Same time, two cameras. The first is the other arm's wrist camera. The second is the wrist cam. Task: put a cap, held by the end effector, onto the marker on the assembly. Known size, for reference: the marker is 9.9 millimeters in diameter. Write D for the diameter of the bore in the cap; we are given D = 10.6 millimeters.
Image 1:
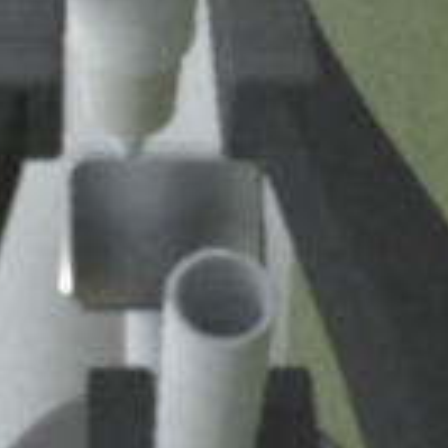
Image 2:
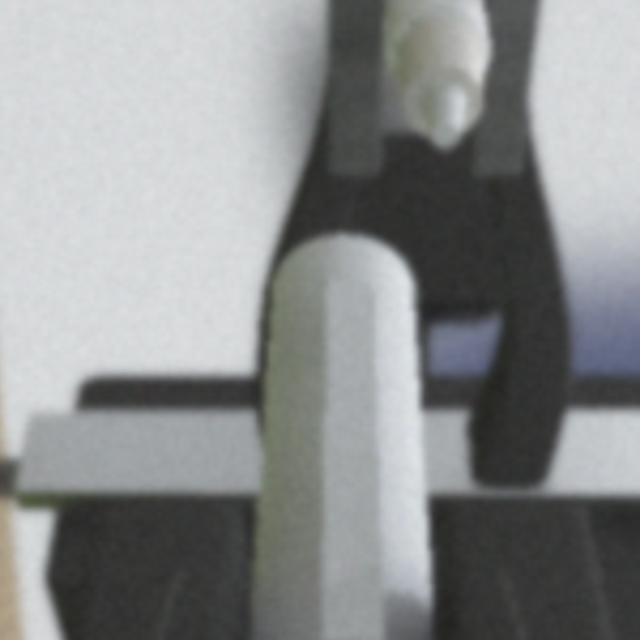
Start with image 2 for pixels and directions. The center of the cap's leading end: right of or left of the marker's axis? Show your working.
Leading end at [342, 291], marker at [445, 134]
Gap along the axis ≈ 27.2 mm
Pushed straight on, it lands at [342, 129]
Its miss has a component of 103.2 px left
Scale that way ≈ 9.4 px/mm
Offset = 103.2 / 9.4 = 11.0 mm
So: left
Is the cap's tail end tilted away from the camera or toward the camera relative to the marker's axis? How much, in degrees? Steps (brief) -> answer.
If it were straight, the cap would be seen about 39° from end-on
It's seen about 36° from end-on
Its tail end leans 39 - 36 = 3° toward the camera, so its leading end points away from the camera
So: toward, 3°
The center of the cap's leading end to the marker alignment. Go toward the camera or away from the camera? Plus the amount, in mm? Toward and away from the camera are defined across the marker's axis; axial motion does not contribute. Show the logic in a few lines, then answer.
Leading end at [342, 291], marker at [445, 134]
Gap along the axis ≈ 27.2 mm
Pushed straight on, it lands at [342, 129]
Its miss has a component of 11.7 px toward the camera
Scale that way ≈ 8.11 px/mm
Offset = 11.7 / 8.11 = 1.4 mm
So: away, 1.4 mm
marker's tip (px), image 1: [129, 147]
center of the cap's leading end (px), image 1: [222, 296]
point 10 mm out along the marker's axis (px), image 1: [127, 208]
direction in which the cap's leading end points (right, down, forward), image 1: [0.01, -0.73, -0.68]
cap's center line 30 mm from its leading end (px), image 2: [341, 528]
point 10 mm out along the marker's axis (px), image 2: [451, 189]
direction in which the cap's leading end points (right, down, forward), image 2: [0.00, -0.67, 0.74]
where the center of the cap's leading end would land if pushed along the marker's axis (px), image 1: [238, 142]
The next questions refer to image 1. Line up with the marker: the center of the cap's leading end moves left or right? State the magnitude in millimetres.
left, 10.9 mm
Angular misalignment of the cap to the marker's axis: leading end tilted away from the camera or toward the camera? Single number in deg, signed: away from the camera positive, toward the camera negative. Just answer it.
-3
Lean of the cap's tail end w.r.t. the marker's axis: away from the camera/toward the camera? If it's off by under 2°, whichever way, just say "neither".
away
